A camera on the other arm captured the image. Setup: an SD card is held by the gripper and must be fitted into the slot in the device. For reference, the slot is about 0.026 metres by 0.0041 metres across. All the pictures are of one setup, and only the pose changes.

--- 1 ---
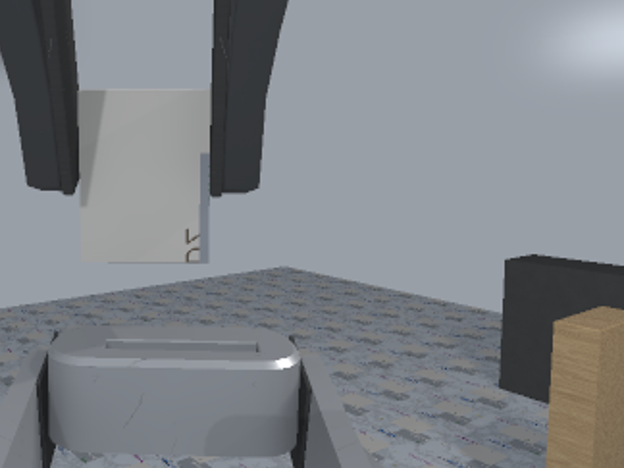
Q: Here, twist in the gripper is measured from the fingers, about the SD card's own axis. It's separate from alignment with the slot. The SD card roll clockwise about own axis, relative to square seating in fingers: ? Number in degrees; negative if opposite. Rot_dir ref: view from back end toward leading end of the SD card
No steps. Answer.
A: -2
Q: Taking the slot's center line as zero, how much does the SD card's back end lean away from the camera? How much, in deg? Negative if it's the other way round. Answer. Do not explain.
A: 0
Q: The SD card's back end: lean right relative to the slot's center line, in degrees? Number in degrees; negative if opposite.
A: 0
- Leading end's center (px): x=145, y=261

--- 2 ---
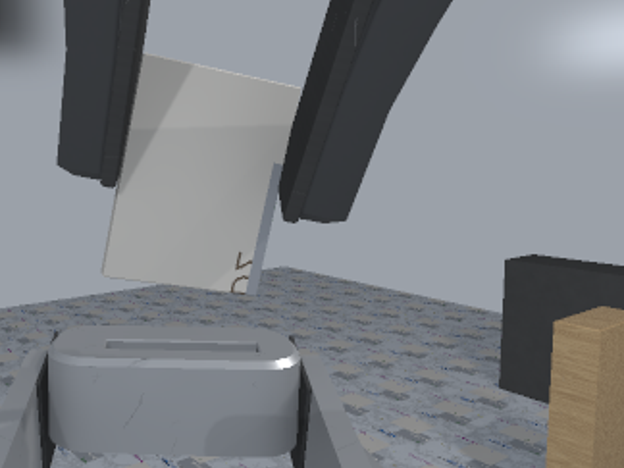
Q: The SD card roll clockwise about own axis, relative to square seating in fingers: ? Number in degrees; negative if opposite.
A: -15
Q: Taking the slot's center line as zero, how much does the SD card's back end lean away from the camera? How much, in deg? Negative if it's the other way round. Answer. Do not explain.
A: +1
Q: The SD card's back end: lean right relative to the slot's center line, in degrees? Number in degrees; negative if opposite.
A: +10
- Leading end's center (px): x=179, y=285

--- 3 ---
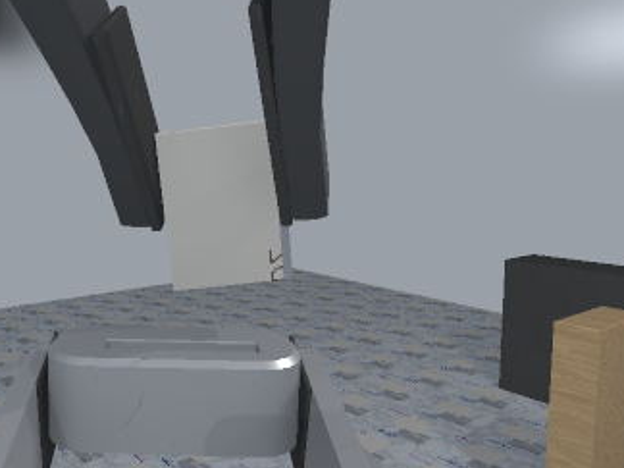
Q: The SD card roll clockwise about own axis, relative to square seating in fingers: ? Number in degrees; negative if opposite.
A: -17
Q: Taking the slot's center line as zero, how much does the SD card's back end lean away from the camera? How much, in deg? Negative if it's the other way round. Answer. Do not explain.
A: -4
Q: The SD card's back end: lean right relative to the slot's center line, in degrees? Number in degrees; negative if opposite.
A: -7
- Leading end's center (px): x=232, y=284

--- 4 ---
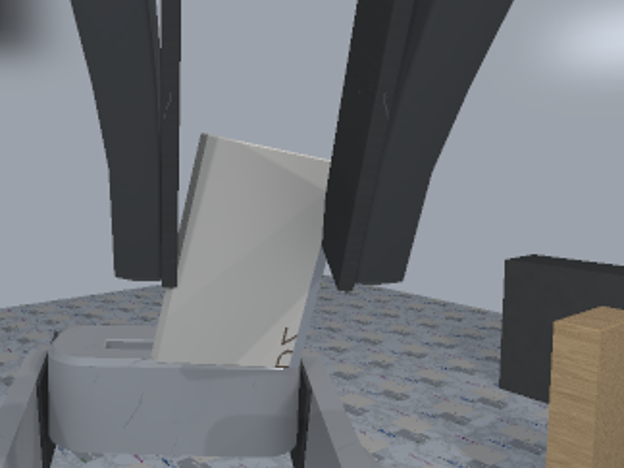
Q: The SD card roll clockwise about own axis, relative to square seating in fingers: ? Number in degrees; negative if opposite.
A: -24
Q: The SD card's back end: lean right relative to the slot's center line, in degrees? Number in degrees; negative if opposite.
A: +12
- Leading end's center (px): x=227, y=363

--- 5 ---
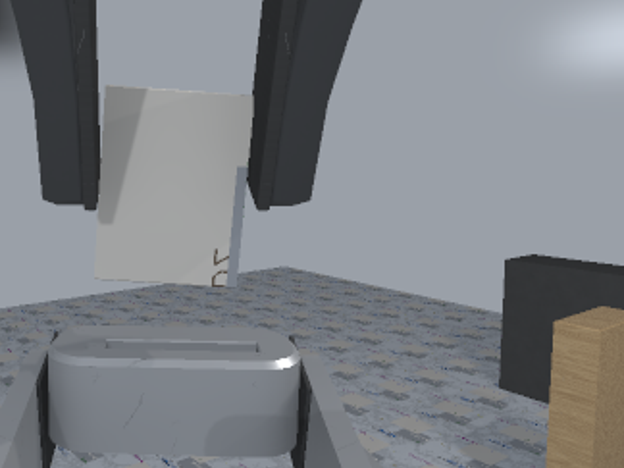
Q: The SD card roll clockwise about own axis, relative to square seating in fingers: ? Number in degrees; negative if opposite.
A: 0
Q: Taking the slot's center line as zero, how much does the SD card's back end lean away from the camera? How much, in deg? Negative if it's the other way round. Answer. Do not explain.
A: 0
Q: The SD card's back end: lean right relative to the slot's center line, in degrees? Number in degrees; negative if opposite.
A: +4
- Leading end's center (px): x=165, y=282

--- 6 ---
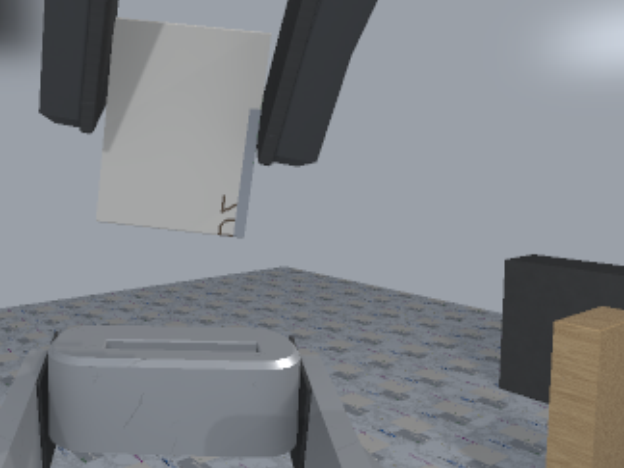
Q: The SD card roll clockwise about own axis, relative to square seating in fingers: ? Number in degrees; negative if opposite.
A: 0
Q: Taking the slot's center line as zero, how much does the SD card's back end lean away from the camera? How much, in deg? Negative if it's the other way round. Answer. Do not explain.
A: -1
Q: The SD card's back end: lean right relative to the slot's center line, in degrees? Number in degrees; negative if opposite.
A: +6
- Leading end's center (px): x=169, y=228

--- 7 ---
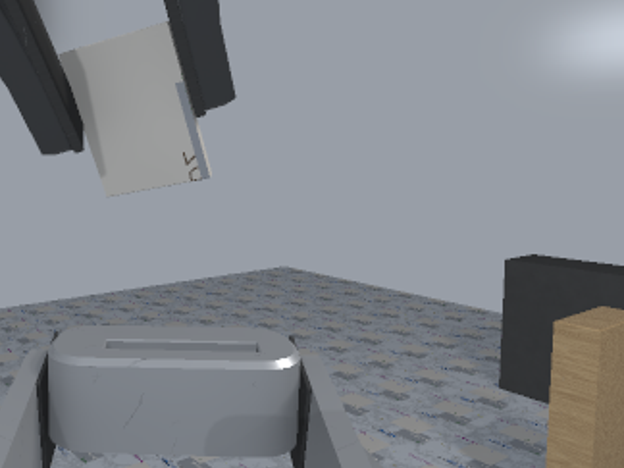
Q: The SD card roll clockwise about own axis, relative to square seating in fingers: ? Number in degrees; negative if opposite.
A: +17
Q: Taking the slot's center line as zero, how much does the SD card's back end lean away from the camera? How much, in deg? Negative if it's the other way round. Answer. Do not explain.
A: -12
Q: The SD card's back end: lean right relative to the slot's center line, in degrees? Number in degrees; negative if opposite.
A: -17
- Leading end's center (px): x=158, y=186

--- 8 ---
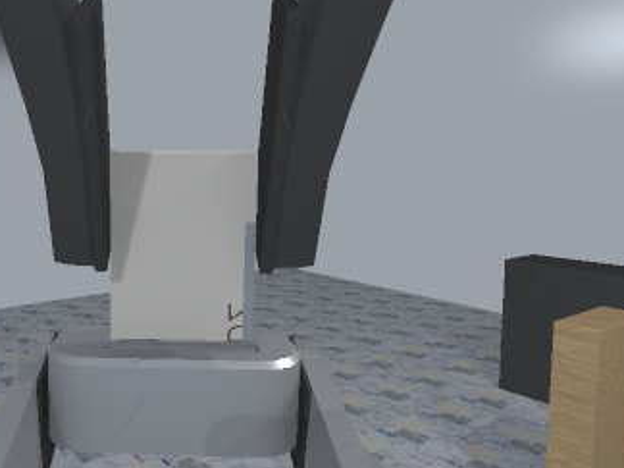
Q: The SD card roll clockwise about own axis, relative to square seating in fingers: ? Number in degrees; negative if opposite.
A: 0
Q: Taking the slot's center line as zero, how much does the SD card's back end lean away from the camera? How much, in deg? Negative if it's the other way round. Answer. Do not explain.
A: 0
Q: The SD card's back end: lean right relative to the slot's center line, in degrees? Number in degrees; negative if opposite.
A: 0
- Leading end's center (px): x=181, y=338
